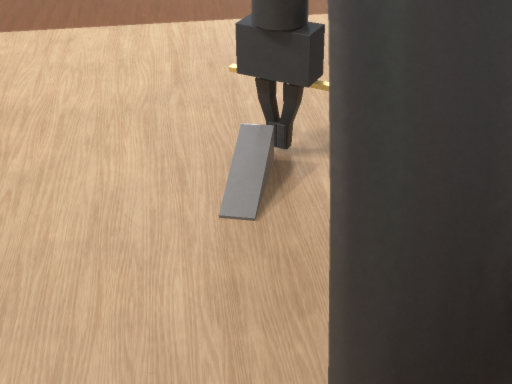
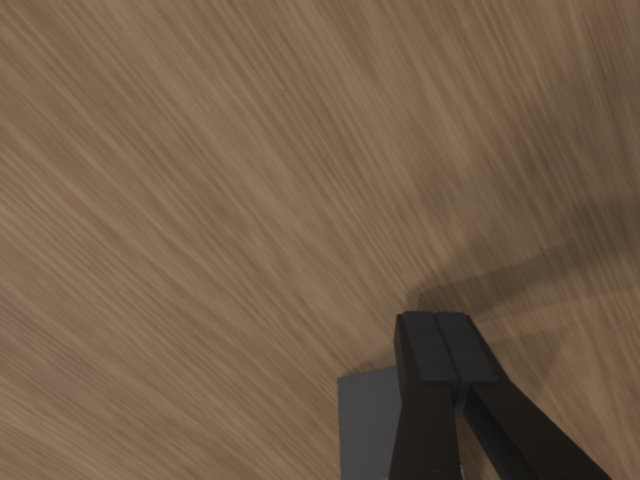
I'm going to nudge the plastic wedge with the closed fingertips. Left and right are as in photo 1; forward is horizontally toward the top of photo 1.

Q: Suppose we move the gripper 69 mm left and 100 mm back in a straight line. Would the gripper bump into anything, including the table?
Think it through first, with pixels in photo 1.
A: Path of the gripper's tip: (279, 144) to (212, 194)
Height above the table: 8 mm to 8 mm
After 13 mm, a finger hits the plastic wedge at (273, 153).
Answer: Yes
